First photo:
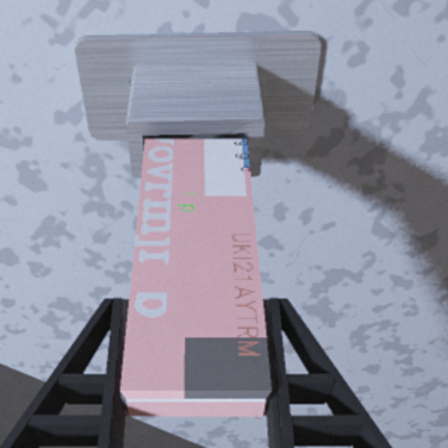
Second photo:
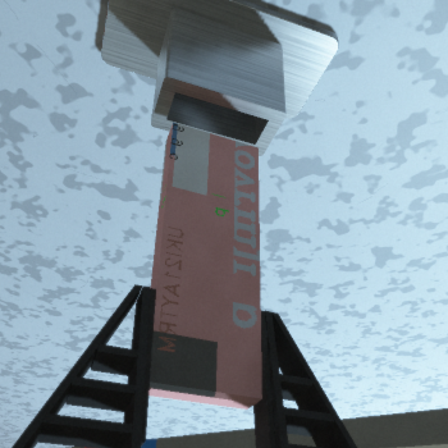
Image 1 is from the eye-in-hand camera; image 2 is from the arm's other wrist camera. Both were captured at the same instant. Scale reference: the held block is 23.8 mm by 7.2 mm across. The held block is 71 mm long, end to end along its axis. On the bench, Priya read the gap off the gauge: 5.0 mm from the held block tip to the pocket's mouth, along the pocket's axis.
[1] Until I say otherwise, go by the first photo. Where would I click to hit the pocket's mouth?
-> (195, 150)
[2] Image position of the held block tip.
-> (196, 150)
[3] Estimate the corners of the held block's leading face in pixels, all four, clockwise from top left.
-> (149, 140), (242, 140), (241, 159), (150, 159)
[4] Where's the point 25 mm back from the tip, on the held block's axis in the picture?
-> (196, 219)
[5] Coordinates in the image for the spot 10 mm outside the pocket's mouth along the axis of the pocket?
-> (195, 174)
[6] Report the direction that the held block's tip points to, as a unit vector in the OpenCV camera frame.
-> [0.00, -0.75, 0.66]
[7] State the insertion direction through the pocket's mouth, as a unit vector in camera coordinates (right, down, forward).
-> [0.00, -0.75, 0.66]
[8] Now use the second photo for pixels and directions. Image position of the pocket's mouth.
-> (217, 119)
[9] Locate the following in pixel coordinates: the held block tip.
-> (212, 142)
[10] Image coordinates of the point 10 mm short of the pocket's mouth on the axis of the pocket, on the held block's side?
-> (216, 147)
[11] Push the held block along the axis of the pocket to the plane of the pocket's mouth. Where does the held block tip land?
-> (212, 129)
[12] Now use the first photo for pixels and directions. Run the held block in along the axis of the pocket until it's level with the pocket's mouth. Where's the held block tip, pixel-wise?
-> (196, 138)
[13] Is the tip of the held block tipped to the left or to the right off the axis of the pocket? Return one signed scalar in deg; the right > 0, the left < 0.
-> 0
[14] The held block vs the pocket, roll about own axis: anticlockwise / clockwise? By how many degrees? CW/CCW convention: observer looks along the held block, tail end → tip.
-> Clockwise, 1°
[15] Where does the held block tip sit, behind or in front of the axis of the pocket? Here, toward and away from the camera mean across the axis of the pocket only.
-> In front
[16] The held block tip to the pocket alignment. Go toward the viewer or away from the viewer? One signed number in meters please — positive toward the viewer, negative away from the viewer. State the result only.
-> -0.0034
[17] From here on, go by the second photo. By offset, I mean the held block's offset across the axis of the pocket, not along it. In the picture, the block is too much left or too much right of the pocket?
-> Too much left
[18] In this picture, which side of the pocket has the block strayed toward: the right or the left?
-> It has strayed toward the left.
